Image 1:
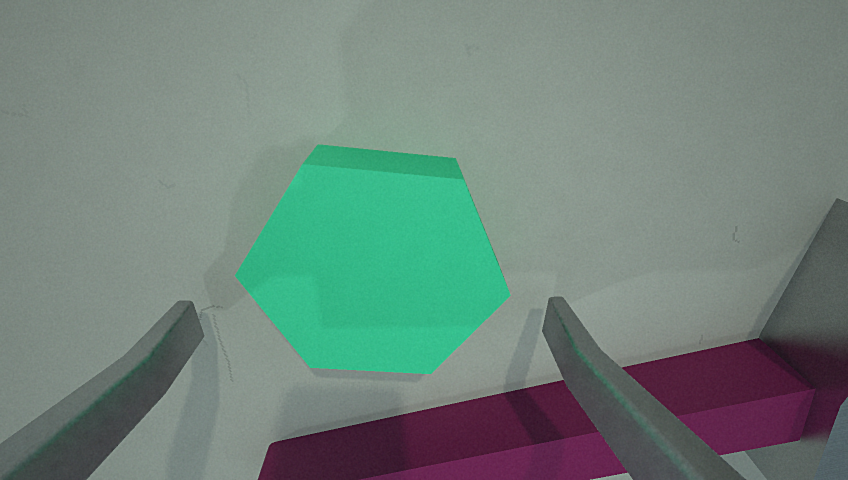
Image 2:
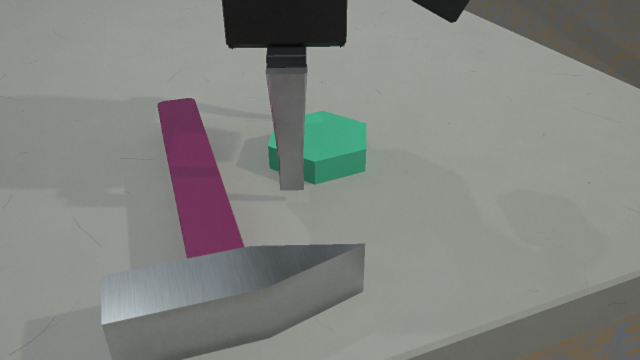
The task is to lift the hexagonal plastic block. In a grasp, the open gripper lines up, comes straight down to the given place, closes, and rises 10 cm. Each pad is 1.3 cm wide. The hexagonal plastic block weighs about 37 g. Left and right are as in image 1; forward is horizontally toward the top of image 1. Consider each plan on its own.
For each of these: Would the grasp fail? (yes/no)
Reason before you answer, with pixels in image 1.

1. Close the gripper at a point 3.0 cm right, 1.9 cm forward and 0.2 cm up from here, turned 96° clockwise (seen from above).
Open fingertips: (459, 391) and (540, 52)
Their height above the table: 1.0 cm
Way in: clear.
The fingers overlap it by 0.6 cm from their tips.
They meet a corner or a slope.
That's too steep for friction to hold.
Answer: yes

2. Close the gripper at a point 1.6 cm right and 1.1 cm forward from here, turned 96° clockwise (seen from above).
Open fingertips: (414, 405) and (466, 95)
Their height above the table: 0.8 cm
Way in: clear.
The fingers overlap it by 0.7 cm from their tips.
Width at the pads: 5.6 cm
Once gripped, the pads press on it head-on.
Weight: about 37 g
Center of mass: (378, 268), 1.5 cm horizontally from the middle of where it's gripped
The pads can hold that.
Answer: no
